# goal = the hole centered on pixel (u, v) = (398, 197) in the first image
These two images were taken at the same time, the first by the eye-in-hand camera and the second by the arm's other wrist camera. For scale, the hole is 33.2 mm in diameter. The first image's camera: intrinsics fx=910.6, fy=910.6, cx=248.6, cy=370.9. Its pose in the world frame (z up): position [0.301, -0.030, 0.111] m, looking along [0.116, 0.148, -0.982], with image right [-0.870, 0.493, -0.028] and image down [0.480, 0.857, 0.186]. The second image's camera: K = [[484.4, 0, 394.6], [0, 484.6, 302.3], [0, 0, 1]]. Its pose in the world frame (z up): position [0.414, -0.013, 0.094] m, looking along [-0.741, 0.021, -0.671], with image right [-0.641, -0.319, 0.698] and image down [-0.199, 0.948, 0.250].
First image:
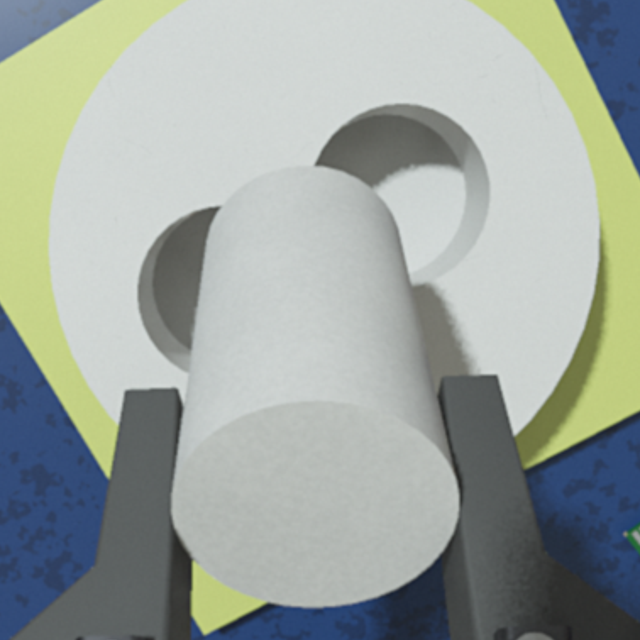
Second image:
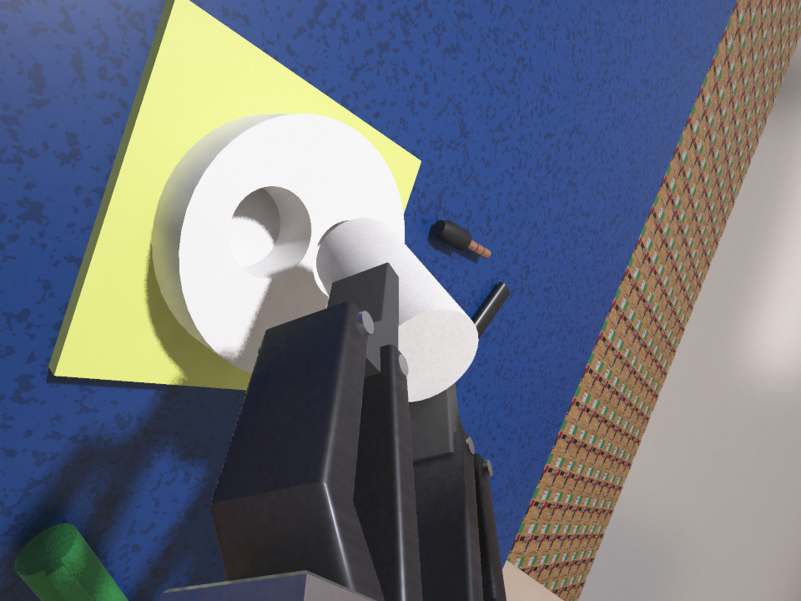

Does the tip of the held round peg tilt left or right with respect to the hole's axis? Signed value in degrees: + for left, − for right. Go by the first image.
0

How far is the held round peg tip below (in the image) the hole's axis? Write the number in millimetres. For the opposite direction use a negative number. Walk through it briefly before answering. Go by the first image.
Tip at [303, 257], hole at [398, 197]
Gap along the axis ≈ 29.4 mm
Pushed straight in, it lands at [298, 247]
Its miss has a component of 50.1 px toward the bottom of the picture
Scale that way ≈ 5.52 px/mm
Offset = 50.1 / 5.52 = 9.1 mm
Answer: 9.1

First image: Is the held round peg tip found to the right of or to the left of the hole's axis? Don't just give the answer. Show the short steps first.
Tip at [303, 257], hole at [398, 197]
Gap along the axis ≈ 29.4 mm
Pushed straight in, it lands at [298, 247]
Its miss has a component of 99.1 px left
Scale that way ≈ 5.46 px/mm
Offset = 99.1 / 5.46 = 18.2 mm
Answer: left

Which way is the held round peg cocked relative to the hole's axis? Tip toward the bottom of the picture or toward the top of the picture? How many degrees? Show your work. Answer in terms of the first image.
Tip at [303, 257]
50 mm back along its center line: [312, 482]
If it were straight, that would be at [318, 289]
The difference has a component of 202.2 px toward the bottom of the picture
At about 9.42 px/mm, that's 202.2 / 9.42 = 21.5 mm
Its tail end leans asin(21.5 / 50) = 25° that way, so its tip points toward the top of the picture
Answer: up, 25 degrees
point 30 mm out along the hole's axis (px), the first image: [425, 197]
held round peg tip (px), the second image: [359, 258]
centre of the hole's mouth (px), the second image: [346, 260]
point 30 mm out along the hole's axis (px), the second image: [397, 276]
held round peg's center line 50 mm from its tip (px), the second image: [419, 347]
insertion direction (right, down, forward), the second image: [-0.70, -0.25, 0.67]
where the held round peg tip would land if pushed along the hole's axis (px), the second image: [309, 243]

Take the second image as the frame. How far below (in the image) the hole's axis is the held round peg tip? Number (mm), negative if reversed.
-2.1

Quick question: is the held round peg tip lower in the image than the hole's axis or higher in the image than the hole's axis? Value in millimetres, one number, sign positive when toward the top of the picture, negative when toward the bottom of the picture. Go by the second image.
2.1

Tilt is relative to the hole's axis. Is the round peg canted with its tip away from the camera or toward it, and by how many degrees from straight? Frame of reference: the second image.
Tip away from the camera, 14°

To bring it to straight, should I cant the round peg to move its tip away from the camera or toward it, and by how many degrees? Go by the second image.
Tip toward the camera, 14°
